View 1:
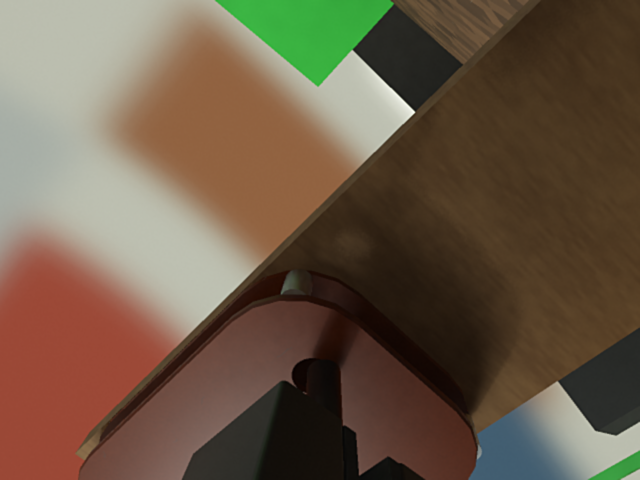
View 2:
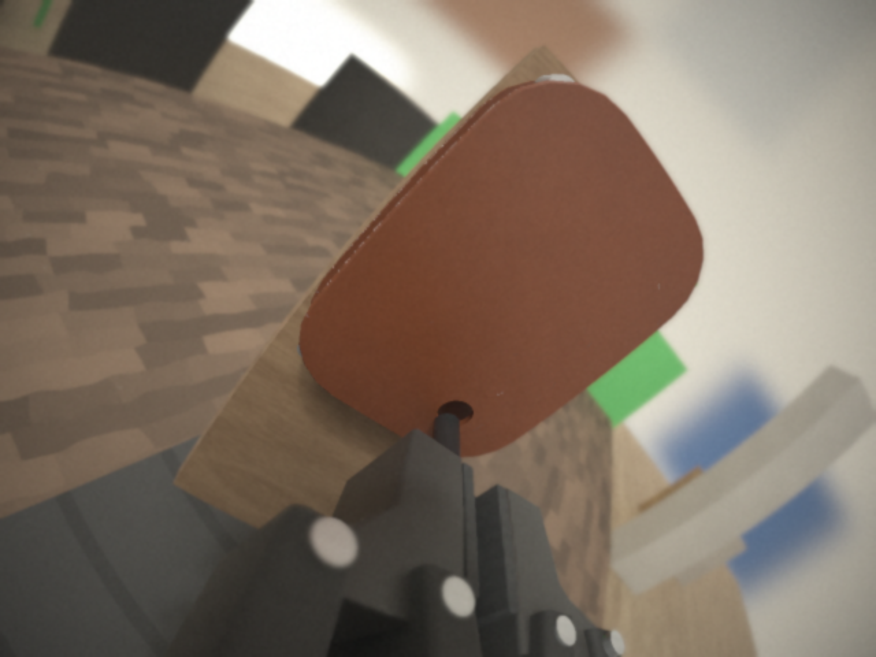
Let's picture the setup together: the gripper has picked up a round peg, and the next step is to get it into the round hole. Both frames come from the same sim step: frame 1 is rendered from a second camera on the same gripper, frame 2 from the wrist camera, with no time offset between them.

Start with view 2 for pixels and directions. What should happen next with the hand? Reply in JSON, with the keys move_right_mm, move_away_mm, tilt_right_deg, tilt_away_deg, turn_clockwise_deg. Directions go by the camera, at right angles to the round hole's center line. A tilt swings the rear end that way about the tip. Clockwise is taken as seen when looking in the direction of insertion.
{"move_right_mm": 1.9, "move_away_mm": -1.7, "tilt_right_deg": 3, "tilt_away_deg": 5, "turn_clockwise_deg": 0}
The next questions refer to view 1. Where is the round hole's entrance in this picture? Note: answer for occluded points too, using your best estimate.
(313, 376)
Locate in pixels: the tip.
(324, 369)
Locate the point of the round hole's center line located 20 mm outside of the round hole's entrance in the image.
(300, 469)
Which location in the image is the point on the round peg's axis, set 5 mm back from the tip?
(323, 390)
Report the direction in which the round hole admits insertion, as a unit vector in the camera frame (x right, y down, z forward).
[0.09, -0.39, 0.92]
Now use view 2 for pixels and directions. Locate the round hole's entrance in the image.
(455, 413)
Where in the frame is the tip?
(446, 421)
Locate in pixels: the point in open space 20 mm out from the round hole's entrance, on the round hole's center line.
(463, 493)
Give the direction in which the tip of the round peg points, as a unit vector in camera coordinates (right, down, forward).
[0.02, -0.46, 0.89]
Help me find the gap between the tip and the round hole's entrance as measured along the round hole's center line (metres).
0.0004
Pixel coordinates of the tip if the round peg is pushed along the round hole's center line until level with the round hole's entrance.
(446, 420)
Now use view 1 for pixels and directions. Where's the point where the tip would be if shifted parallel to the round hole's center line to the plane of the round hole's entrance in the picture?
(324, 368)
